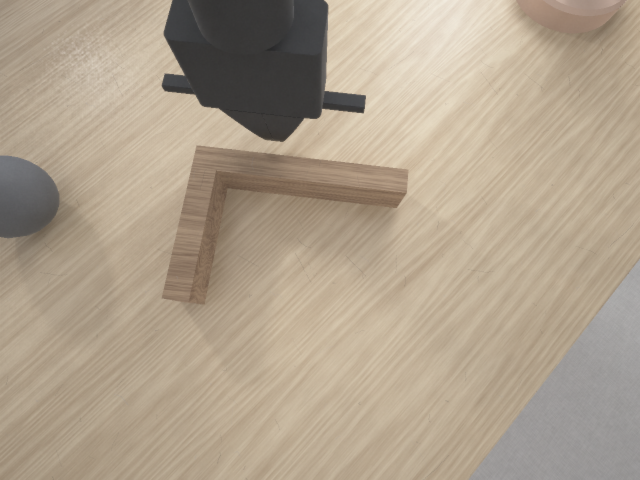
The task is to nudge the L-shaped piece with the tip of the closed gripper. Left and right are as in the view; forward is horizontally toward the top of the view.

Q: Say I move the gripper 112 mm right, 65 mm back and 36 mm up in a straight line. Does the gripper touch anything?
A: Yes
